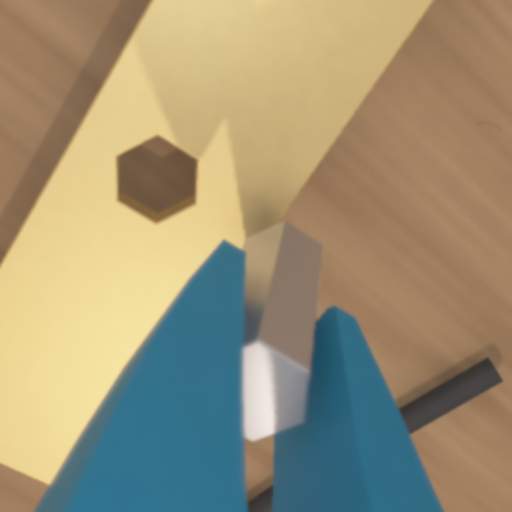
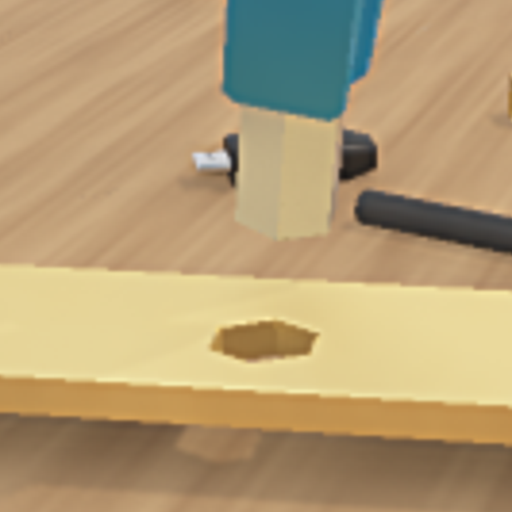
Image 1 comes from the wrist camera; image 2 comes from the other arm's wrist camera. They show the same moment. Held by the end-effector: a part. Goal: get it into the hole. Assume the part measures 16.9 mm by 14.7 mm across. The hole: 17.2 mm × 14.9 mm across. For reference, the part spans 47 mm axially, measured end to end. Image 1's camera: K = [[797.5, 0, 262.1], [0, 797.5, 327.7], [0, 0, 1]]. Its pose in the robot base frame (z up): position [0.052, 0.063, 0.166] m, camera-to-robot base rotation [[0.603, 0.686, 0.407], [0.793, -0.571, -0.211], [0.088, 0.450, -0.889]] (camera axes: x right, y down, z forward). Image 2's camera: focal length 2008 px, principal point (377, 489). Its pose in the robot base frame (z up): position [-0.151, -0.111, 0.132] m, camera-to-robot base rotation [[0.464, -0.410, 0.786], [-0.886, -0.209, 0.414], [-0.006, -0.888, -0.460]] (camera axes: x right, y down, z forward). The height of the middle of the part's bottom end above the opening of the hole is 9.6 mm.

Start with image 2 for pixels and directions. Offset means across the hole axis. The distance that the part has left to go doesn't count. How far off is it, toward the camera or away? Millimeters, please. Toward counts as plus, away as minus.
-27 mm
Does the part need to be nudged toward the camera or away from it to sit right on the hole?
Toward it
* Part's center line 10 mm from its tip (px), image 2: (289, 159)
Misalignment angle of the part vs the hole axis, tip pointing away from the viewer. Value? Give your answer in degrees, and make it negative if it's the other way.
10
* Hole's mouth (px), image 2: (264, 339)
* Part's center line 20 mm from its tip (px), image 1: (273, 307)
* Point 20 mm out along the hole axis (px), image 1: (153, 214)
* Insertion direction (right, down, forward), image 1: [-0.09, -0.45, 0.89]
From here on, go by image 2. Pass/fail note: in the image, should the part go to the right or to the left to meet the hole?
To the left
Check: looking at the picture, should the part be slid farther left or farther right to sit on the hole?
Farther left
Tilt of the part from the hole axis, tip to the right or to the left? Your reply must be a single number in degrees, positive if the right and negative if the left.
-5
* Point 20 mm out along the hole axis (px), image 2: (259, 211)
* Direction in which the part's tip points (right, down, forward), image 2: [-0.09, 0.79, 0.60]
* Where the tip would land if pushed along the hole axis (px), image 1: (277, 243)
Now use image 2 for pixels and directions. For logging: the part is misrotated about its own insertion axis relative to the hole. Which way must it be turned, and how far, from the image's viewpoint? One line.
clockwise 2 degrees
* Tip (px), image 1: (282, 261)
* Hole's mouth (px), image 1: (157, 180)
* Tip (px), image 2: (286, 216)
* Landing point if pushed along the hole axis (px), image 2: (287, 273)
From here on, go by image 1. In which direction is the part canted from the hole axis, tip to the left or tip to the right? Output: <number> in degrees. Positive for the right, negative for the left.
11
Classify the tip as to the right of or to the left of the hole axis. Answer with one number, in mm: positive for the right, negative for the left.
22
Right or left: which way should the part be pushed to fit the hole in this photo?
It should be pushed to the left.
